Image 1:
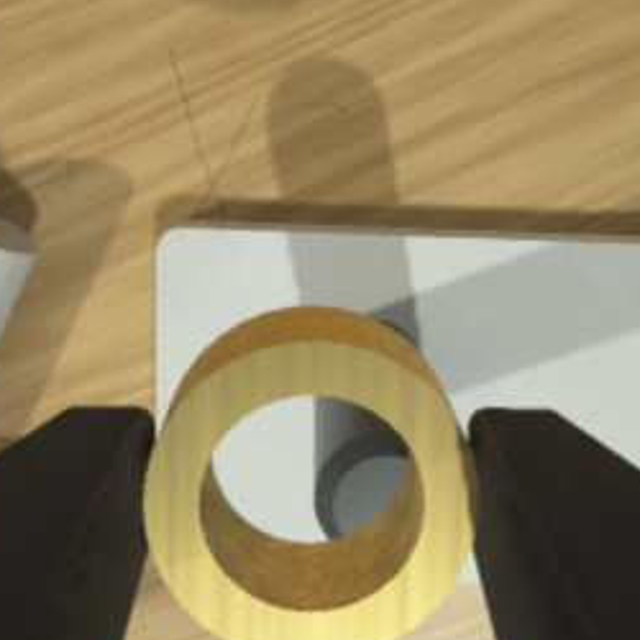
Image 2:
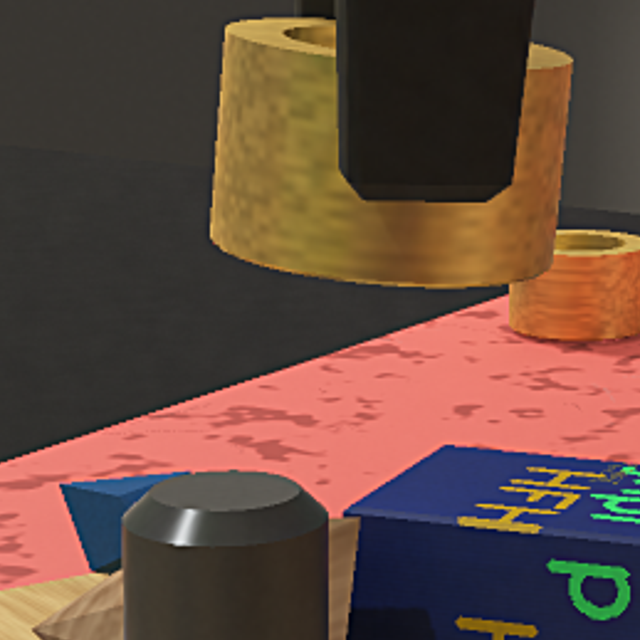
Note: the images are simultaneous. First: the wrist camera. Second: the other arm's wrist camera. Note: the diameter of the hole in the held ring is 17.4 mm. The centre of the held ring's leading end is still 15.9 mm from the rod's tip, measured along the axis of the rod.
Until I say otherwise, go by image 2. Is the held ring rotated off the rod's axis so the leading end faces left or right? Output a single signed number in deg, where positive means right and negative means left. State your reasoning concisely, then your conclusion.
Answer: Leading end at (382, 250)
10 mm back along its center line: (393, 119)
If it were straight, that would be at (382, 118)
The difference has a component of 11.4 px right
At about 13.48 px/mm, that's 11.4 / 13.48 = 0.8 mm
Its tail end leans asin(0.8 / 10) = 5° that way, so its leading end points left
So: -5
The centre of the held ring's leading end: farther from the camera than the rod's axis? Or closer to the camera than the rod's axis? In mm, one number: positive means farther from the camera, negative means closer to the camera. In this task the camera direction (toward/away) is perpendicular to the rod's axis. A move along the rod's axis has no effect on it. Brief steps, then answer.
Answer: Image 2: leading end at (382, 250), rod at (225, 489)
Image 1: leading end at (310, 448), rod at (386, 505)
Let g be the gap along the axis, d the offset away from image 2's camera, and s the offset to the right in image 2
s ≈ 11.6 mm
In image 2 it looks 17.6 mm out along the axis: 0.96 g + 0.27 d - 0.01 s = 17.6
In image 1 it looks -6.0 mm across the axis (right is positive): -0.98 d + 0.22 s = -6.0
Solving: g = 16.0 mm, d = 8.7 mm
So: 8.7
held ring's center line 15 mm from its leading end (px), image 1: (312, 502)
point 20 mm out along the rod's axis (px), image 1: (397, 596)
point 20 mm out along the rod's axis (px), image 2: (222, 218)
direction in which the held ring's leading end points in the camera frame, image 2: [-0.10, 0.98, 0.18]
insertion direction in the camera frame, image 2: [-0.02, 0.98, 0.18]
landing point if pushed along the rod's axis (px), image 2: (382, 455)
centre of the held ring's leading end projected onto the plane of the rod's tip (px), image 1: (311, 391)
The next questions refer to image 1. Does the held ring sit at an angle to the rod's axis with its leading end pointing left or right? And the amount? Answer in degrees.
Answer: left, 1°
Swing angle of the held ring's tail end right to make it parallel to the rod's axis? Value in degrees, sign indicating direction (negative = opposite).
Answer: -1
